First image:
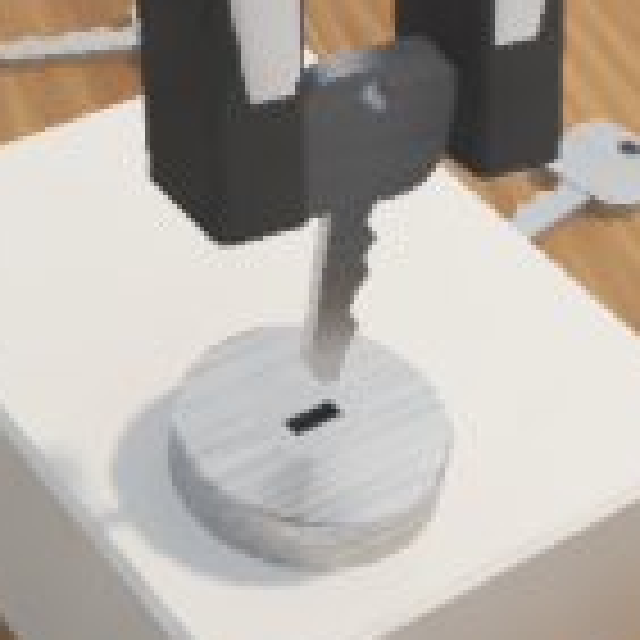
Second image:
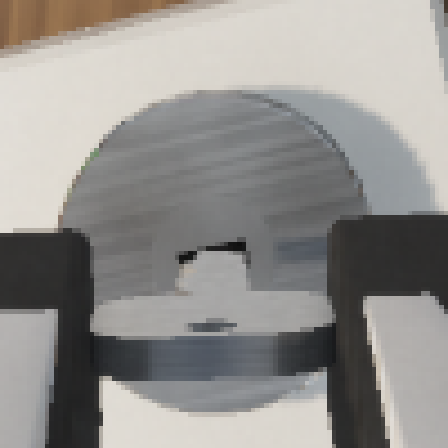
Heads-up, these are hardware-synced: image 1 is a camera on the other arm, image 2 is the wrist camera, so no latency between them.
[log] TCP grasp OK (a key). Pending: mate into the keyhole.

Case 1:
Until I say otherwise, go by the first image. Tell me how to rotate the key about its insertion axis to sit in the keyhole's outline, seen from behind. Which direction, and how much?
Counterclockwise, 10 degrees

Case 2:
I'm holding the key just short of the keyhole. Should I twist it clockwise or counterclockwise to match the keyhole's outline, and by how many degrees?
Counterclockwise, 10 degrees.

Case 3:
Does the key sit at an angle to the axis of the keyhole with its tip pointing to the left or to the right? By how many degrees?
1 degree right

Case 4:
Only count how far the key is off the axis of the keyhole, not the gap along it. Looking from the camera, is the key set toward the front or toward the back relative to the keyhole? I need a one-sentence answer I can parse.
It is set toward the front.

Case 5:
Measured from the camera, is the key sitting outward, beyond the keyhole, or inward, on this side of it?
Inward
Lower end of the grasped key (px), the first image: (327, 375)
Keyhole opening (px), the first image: (313, 418)
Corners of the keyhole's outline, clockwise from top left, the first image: (282, 421), (329, 399), (343, 414), (296, 436)
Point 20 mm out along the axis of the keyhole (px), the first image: (335, 288)
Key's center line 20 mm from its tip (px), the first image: (346, 243)
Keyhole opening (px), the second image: (213, 259)
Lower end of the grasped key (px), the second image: (209, 262)
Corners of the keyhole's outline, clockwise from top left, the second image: (176, 254), (244, 238), (250, 265), (182, 280)
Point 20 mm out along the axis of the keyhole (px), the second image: (208, 296)
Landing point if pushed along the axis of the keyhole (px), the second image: (211, 249)
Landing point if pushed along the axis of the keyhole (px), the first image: (318, 423)

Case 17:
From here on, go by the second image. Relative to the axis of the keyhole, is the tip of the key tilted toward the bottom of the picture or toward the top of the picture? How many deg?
1 degree down
